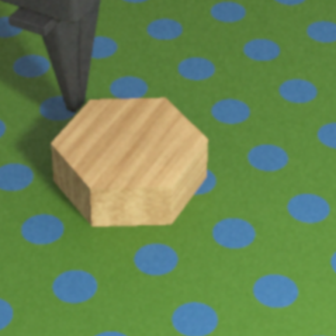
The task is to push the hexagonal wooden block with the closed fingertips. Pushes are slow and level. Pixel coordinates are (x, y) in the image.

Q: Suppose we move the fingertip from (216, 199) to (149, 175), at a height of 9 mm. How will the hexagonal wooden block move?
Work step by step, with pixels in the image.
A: In the image, it goes mostly left.
The center of mass is at (129, 160). Projected to the push's height, it's at (130, 168).
The push's line passes through the center of mass.
Pushing left, through the center of mass, slides it with almost no turn.
Answer: It slides along with almost no turn.
